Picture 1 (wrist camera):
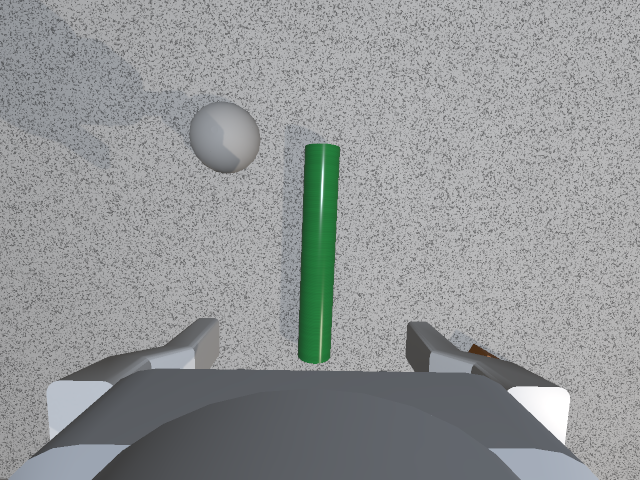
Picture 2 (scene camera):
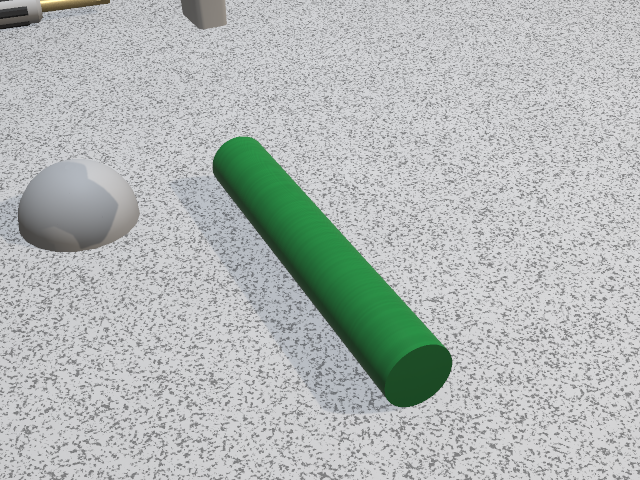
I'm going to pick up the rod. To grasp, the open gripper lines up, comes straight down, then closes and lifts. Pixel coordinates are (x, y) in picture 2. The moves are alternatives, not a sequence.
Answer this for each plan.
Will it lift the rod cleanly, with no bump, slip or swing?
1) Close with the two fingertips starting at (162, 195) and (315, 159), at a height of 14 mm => Yes.
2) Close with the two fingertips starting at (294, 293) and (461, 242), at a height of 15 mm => Yes.
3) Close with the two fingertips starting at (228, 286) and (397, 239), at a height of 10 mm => Yes.
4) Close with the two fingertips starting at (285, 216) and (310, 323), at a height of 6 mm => No.
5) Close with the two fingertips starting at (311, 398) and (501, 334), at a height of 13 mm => Yes.
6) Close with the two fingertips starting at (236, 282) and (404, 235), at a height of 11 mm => Yes.
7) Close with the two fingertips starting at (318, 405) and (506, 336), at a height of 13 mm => Yes.
